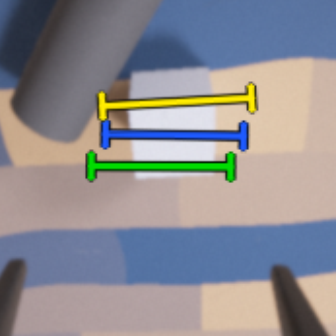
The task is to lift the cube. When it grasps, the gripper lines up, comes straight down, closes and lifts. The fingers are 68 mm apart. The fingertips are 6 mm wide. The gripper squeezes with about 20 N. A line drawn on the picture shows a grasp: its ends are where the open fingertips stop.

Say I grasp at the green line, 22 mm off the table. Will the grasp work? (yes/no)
no
